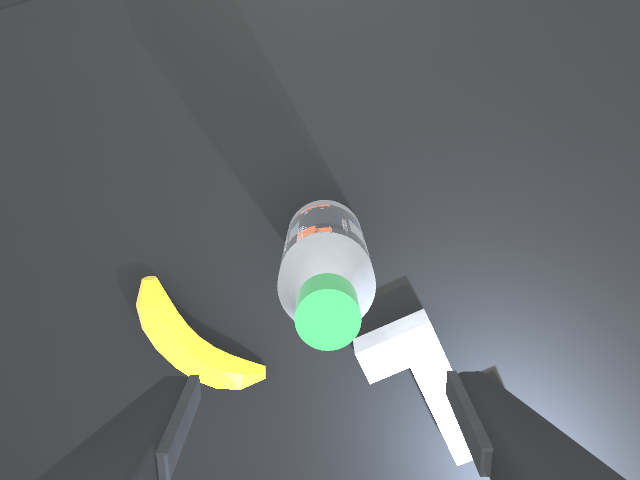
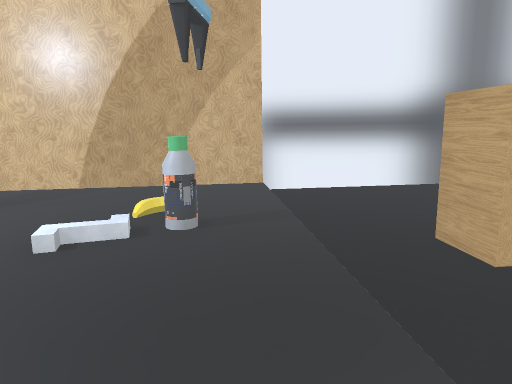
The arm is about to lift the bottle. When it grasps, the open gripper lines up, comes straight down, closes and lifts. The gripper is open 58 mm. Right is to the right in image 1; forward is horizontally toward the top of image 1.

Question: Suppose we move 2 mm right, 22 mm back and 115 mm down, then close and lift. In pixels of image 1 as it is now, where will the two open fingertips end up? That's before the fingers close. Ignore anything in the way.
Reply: (259, 295) and (389, 293)

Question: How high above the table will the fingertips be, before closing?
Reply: 116 mm

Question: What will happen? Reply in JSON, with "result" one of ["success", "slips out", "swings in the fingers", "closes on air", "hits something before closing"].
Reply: {"result": "success"}

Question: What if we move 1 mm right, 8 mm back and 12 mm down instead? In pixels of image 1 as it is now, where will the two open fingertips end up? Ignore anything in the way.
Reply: (216, 387) and (438, 384)

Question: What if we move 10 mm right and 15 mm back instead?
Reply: (243, 440) and (481, 437)
